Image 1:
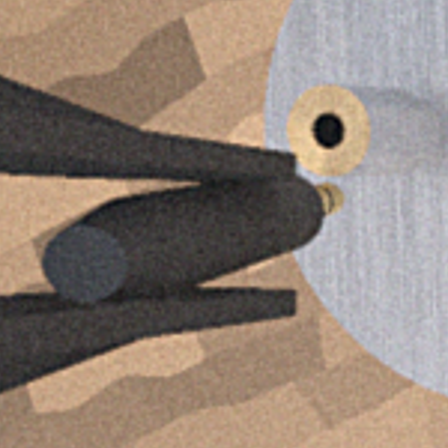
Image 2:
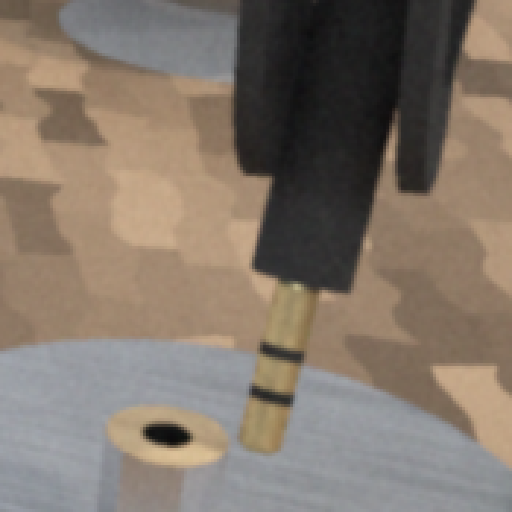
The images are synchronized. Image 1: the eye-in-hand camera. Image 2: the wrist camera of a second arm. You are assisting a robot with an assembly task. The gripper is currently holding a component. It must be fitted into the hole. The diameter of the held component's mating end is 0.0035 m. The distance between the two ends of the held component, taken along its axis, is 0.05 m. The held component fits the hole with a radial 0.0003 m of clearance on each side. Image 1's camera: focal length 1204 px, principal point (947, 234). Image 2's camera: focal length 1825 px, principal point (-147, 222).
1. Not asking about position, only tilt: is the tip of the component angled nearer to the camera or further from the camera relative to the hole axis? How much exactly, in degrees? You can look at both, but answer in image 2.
Nearer, 18°
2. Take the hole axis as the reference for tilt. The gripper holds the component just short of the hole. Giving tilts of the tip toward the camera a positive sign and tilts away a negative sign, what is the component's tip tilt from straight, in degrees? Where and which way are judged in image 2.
+18°
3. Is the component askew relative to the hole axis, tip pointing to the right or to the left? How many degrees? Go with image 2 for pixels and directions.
Left, 6°
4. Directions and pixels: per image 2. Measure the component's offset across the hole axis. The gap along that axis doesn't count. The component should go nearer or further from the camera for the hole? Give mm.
Further, 1.1 mm.
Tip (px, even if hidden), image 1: (329, 198)
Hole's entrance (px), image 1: (328, 130)
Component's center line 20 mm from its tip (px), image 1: (256, 217)
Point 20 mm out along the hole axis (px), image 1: (183, 127)
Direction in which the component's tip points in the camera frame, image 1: [-0.17, -0.12, 0.98]
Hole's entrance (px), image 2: (167, 435)
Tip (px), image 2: (257, 450)
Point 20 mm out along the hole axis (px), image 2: (196, 207)
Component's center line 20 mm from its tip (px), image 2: (318, 206)
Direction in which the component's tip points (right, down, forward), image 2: [-0.21, 0.97, 0.11]
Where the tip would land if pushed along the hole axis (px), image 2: (256, 455)
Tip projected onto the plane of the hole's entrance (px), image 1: (332, 197)
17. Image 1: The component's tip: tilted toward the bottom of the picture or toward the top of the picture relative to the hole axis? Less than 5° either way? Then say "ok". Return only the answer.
ok
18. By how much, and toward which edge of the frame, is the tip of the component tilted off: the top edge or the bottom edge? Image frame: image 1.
3° toward the top edge
